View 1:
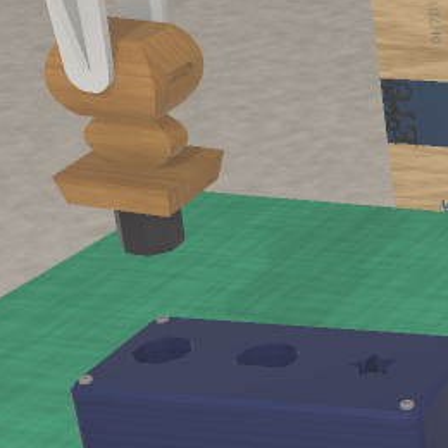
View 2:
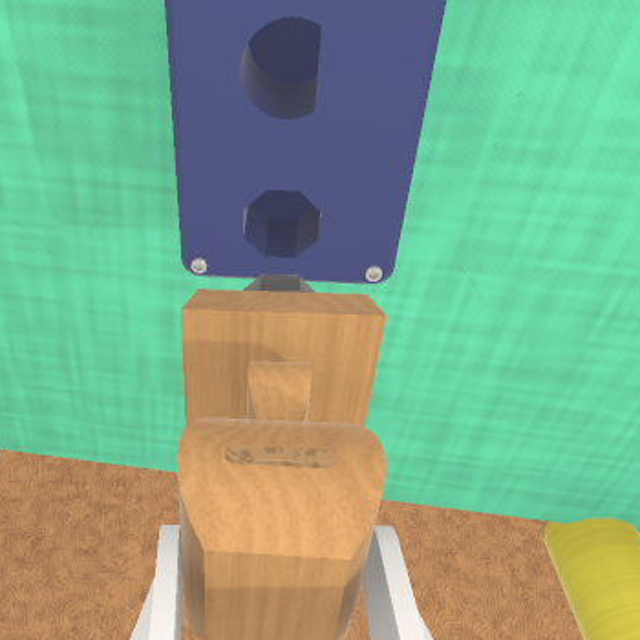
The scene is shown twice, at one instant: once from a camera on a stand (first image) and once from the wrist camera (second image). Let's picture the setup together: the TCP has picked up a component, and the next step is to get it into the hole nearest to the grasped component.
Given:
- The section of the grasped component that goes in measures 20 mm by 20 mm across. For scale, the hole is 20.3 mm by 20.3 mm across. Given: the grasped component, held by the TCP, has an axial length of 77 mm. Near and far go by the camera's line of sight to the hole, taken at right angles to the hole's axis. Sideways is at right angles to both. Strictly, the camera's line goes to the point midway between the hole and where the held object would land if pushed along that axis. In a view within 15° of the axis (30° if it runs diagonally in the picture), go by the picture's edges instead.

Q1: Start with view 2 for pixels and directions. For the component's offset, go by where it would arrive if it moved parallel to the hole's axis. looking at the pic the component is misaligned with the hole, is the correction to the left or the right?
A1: to the left
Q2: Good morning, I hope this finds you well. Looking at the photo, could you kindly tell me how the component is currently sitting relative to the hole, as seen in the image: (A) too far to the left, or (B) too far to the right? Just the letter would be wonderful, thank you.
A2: B
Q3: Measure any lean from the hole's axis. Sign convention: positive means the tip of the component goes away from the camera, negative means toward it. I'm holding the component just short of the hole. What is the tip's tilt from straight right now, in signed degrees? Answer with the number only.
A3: 4
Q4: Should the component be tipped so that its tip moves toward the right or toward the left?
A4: Its tip should move toward the right.
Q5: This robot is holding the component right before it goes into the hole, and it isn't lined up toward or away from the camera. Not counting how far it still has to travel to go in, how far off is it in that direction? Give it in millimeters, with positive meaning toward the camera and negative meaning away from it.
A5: +4.8 mm
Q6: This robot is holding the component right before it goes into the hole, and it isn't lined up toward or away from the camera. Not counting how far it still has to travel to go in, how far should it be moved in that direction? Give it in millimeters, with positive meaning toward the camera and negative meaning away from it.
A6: -4.8 mm
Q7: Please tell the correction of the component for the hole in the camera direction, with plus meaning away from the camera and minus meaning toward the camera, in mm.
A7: +4.8 mm
